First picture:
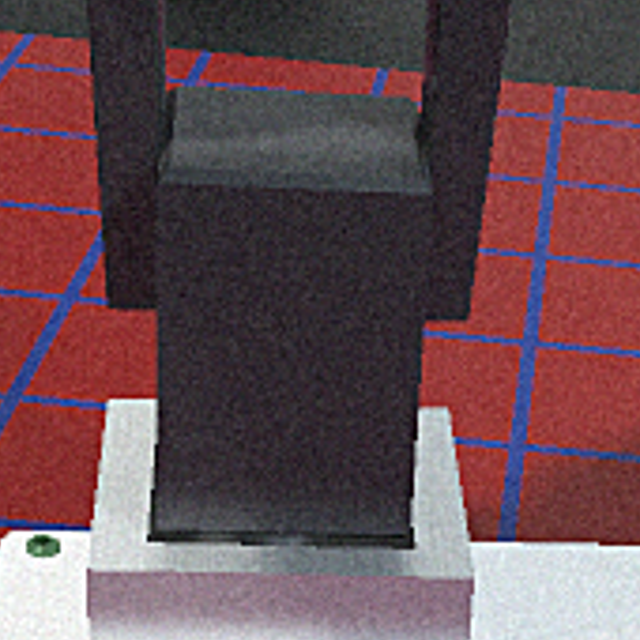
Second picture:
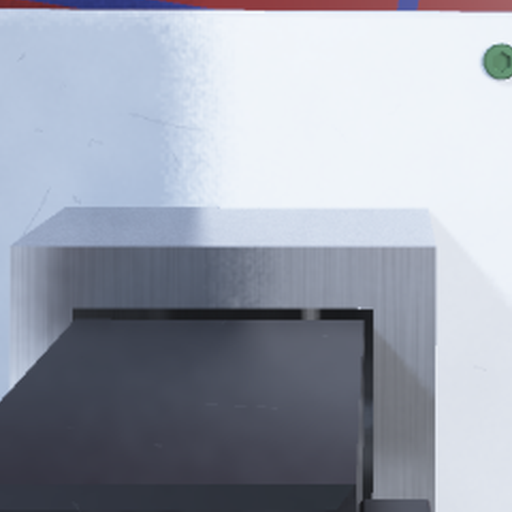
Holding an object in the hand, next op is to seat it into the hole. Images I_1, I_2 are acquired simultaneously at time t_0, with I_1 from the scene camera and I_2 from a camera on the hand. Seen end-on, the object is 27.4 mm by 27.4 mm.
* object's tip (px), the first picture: [282, 482]
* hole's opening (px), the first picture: [281, 483]
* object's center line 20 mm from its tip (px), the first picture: [288, 320]
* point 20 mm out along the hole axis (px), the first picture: [286, 321]
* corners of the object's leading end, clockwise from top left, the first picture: [174, 429], [387, 435], [398, 538], [167, 533]
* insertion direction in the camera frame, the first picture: [-0.08, 0.86, 0.50]
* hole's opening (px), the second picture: [222, 458]
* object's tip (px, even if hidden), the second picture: [220, 458]
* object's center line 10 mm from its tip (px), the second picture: [206, 501]
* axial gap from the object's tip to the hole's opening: 0.2 mm
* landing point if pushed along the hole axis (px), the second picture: [220, 457]
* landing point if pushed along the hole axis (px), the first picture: [282, 483]
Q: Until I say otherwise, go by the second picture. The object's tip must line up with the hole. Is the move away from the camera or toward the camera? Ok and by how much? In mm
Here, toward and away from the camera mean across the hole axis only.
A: 0.0 mm
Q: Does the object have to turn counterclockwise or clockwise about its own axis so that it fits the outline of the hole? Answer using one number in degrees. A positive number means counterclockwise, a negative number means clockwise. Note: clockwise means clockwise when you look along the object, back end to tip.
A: 0.0
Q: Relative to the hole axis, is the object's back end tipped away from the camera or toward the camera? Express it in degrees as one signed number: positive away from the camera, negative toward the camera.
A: 0.0
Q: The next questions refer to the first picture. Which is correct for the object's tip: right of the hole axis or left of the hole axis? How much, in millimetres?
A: 0.2 mm right
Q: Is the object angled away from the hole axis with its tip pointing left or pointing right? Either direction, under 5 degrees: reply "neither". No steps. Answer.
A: neither
